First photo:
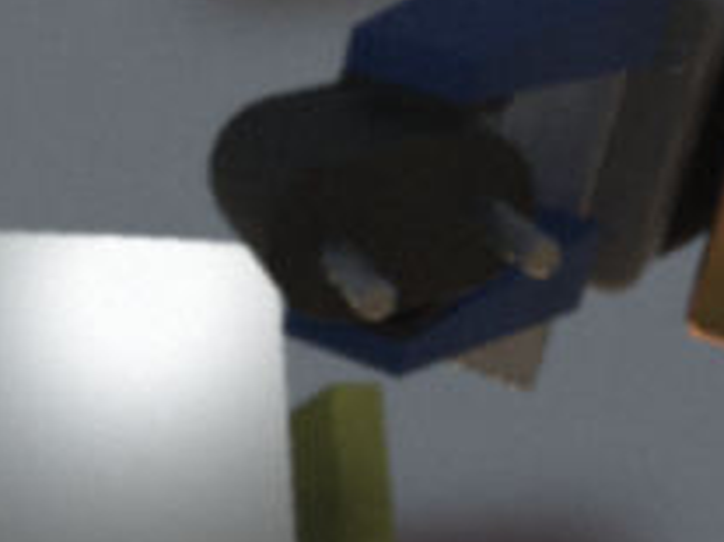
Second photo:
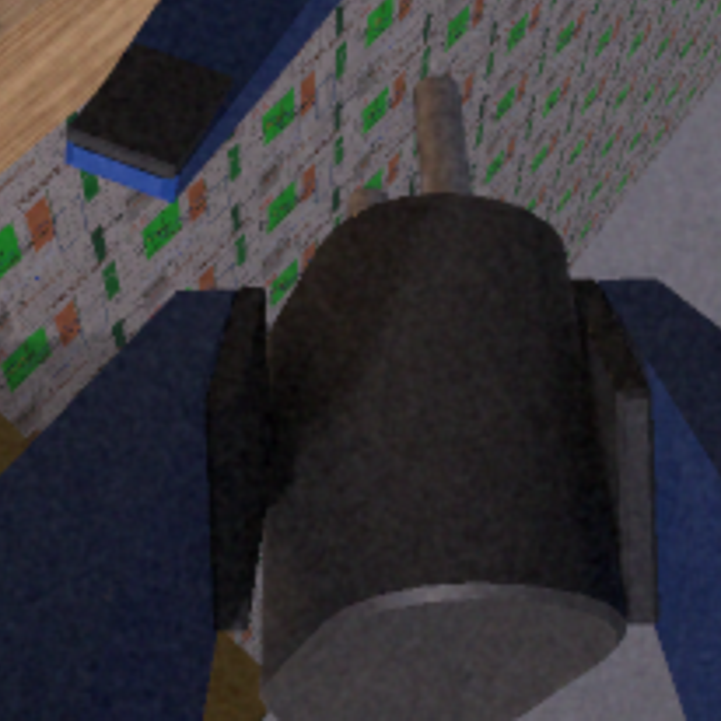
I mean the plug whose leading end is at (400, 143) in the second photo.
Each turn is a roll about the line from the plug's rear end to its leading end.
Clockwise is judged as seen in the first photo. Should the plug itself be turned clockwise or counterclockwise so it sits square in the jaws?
clockwise
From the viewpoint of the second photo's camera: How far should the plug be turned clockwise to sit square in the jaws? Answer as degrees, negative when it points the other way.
-21
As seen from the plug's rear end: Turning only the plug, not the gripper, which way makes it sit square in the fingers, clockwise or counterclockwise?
counterclockwise
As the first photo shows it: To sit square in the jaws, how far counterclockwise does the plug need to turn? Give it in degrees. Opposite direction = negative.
-21
